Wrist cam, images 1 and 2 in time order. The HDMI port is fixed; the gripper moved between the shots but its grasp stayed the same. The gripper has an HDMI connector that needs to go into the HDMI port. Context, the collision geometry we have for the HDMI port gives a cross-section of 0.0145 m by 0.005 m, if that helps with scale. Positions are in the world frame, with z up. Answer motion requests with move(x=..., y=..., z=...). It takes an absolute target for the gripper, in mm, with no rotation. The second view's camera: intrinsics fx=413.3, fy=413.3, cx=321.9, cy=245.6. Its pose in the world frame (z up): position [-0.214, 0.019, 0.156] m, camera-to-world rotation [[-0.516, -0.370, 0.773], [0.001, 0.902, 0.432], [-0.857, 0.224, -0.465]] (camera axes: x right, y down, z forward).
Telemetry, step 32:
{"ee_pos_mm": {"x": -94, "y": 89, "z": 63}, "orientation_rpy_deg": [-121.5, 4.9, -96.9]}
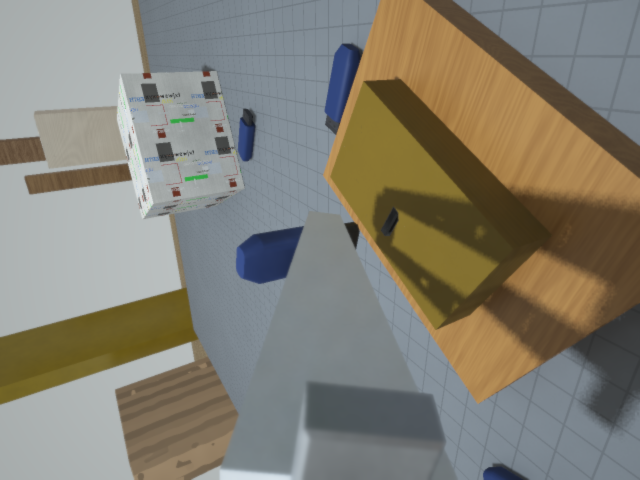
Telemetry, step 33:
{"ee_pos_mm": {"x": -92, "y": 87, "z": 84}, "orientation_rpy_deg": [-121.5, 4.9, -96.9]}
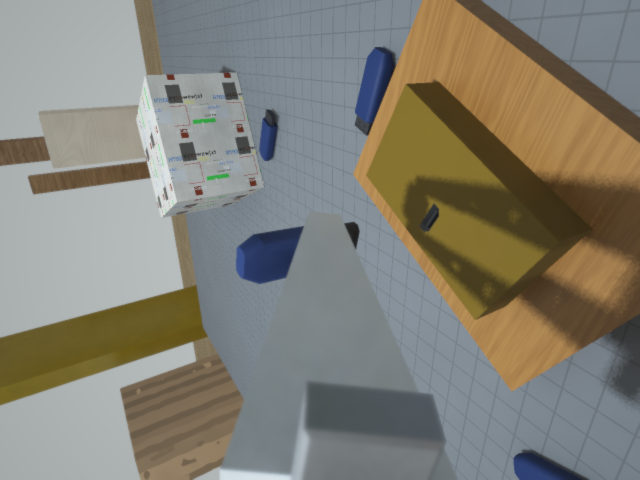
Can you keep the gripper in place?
move(x=-92, y=87, z=84)
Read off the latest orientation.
[-121.5, 4.9, -96.9]
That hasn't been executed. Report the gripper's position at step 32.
{"x": -94, "y": 89, "z": 63}
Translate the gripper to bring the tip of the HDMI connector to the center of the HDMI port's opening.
move(x=-92, y=87, z=43)
